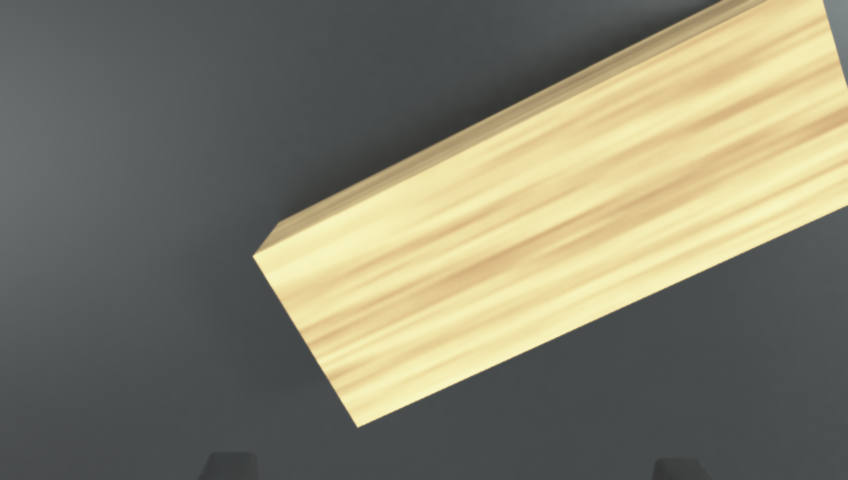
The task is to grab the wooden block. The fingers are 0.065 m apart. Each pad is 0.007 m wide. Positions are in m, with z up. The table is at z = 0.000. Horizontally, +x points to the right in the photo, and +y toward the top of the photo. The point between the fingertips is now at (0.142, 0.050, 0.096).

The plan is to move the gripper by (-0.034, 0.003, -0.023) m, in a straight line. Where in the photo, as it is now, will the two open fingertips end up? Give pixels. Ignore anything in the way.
(112, 387) and (442, 392)

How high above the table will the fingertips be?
0.072 m

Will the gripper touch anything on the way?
No.
